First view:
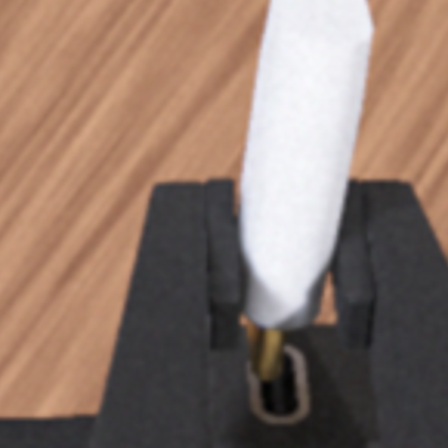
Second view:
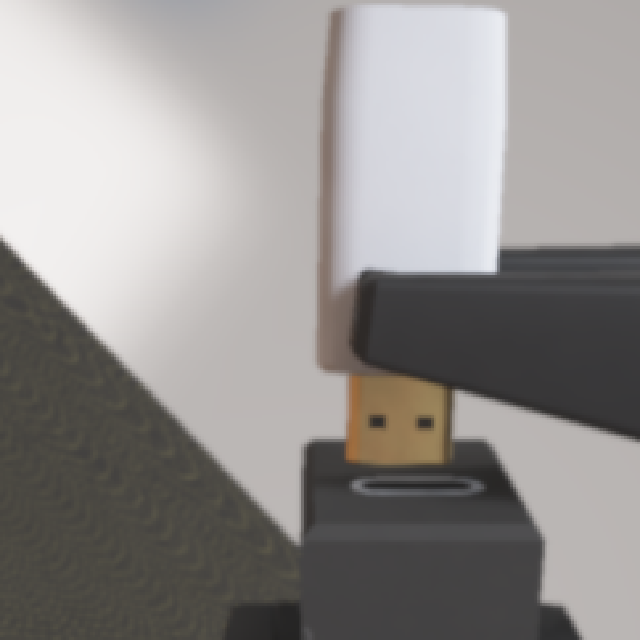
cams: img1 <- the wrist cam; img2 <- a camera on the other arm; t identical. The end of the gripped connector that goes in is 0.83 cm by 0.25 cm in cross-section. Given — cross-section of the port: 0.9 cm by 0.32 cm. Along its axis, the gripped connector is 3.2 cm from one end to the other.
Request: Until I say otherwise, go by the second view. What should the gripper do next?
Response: Swing the gripped connector's tail end 6° toward the camera, pivoting on its tip. Shift the gripped connector 1.5 mm right and 1.4 mm away from the camera. Then slide it straight in.

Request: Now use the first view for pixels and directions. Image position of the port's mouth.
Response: (278, 382)

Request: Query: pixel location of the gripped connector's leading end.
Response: (262, 350)

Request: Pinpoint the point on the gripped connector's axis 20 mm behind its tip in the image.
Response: (298, 145)

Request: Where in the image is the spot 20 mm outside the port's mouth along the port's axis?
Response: (286, 177)

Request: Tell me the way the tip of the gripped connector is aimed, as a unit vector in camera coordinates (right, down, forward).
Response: [-0.10, 0.81, 0.57]

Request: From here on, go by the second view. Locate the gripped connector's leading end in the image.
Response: (398, 463)

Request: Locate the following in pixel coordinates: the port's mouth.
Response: (416, 486)

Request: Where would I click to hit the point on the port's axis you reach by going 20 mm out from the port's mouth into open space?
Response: (426, 222)

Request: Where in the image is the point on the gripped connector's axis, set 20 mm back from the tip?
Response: (409, 191)

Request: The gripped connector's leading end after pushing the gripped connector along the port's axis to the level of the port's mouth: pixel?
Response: (397, 490)

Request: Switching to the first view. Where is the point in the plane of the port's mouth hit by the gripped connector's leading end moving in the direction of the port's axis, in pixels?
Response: (262, 371)
